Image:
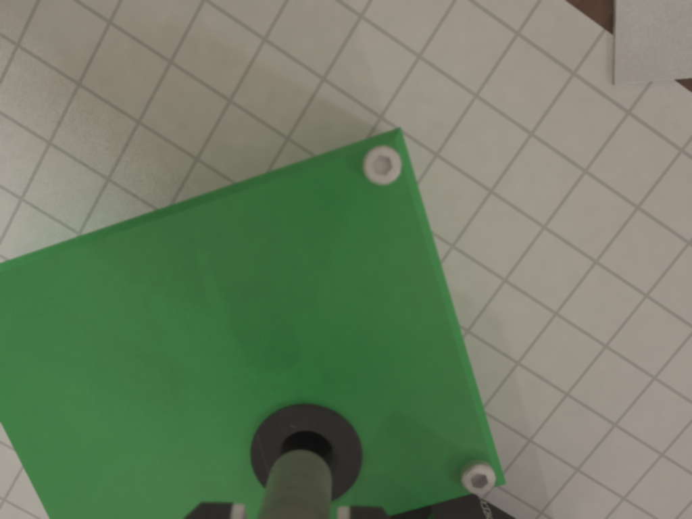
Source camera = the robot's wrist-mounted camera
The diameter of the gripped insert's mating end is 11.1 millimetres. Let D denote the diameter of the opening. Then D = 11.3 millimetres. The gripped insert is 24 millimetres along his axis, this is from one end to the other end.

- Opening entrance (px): (306, 458)
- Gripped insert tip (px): (300, 480)
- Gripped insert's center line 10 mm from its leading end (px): (294, 513)
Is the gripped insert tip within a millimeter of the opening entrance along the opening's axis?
No
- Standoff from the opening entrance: 11 mm
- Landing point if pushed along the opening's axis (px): (306, 443)
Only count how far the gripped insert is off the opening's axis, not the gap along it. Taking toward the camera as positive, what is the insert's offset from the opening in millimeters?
3 mm
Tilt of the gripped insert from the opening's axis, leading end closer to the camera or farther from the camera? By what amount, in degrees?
9.1° farther
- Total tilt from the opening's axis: 9.1°
